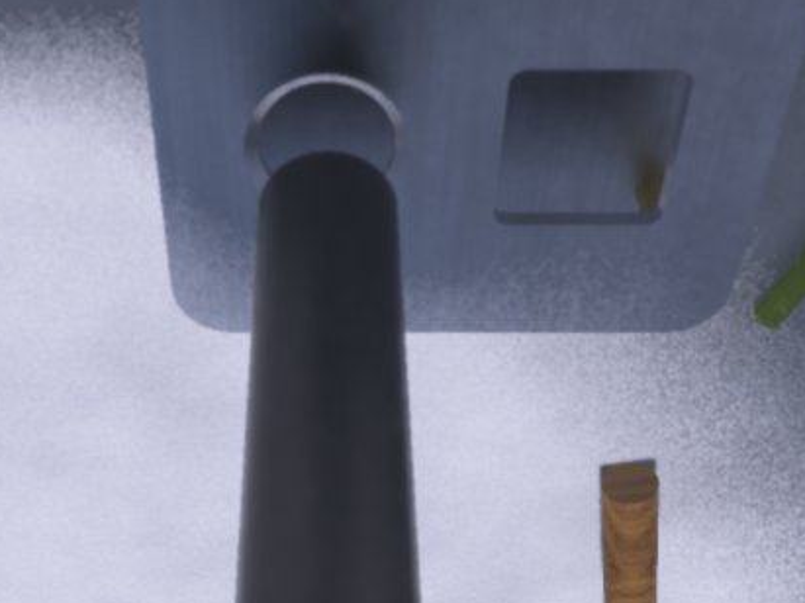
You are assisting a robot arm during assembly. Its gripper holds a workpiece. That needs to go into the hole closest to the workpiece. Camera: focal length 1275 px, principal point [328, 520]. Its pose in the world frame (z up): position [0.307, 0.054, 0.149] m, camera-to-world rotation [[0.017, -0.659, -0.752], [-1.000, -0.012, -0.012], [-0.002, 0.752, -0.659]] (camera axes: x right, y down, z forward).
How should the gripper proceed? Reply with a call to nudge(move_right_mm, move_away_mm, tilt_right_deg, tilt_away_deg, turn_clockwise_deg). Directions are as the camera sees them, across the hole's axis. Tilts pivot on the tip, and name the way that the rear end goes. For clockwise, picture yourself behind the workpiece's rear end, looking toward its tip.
nudge(-0.2, 0.3, 0, 0, 0)
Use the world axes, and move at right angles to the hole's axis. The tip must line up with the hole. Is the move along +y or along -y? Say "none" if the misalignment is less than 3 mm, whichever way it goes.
none
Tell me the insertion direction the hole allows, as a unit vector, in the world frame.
[0.00, 0.00, -1.00]
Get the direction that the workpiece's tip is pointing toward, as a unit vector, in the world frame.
[0.01, 0.00, -1.00]
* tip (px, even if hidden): [328, 200]
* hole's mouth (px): [326, 151]
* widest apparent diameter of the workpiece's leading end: 99 px
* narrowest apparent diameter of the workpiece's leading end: 83 px
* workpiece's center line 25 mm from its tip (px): [328, 361]
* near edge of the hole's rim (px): [326, 87]
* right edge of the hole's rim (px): [396, 151]
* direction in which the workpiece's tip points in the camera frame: [0.00, -0.76, 0.65]
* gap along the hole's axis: 9.6 mm
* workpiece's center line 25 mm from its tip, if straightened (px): [327, 359]
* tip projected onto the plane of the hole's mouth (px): [328, 148]
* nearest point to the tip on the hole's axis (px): [326, 202]
